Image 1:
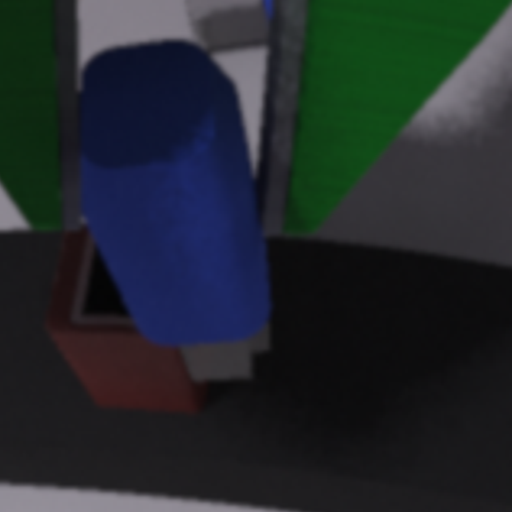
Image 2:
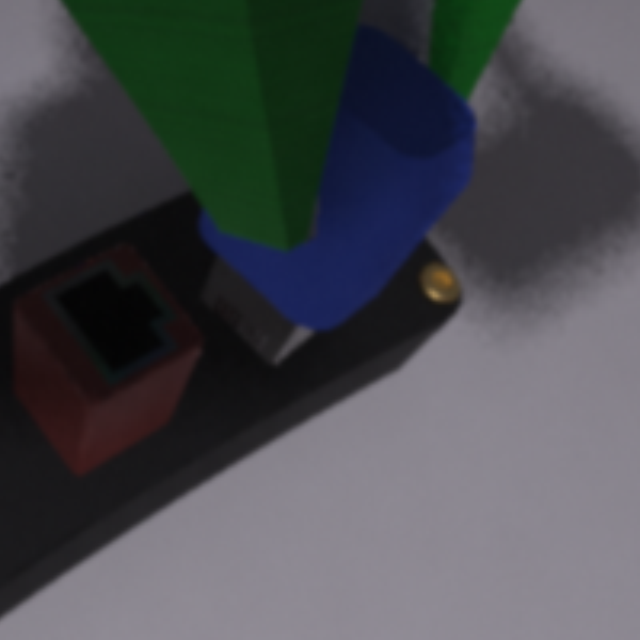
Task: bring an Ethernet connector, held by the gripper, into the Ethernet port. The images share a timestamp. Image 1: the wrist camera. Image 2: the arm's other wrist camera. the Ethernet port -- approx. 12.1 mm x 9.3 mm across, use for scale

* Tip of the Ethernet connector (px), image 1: (220, 335)
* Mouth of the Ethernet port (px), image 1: (117, 274)
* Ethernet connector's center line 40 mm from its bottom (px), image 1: (150, 114)
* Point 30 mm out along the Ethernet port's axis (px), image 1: (43, 127)
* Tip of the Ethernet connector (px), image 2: (255, 316)
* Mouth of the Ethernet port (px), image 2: (109, 320)
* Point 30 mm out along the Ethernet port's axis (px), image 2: (146, 165)
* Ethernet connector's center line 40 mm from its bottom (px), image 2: (381, 101)
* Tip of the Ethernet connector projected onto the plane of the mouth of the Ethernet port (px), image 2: (251, 323)
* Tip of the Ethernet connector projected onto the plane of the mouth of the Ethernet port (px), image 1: (222, 342)
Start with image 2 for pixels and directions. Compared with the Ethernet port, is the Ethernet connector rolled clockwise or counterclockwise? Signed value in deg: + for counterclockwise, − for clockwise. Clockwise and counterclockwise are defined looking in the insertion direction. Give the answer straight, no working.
+10
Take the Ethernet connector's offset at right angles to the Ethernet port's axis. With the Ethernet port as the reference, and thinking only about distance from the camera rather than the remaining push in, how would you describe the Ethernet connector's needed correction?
Closer to the camera
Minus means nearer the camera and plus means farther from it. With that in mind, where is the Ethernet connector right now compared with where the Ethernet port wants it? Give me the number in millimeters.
+5.7 mm
